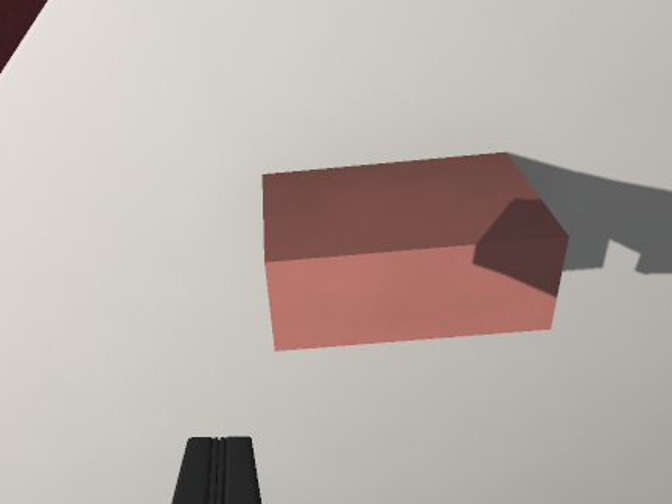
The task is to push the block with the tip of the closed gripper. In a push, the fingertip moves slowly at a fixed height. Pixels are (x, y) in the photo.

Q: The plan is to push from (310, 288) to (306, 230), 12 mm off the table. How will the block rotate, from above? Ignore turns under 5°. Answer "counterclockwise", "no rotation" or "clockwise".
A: clockwise
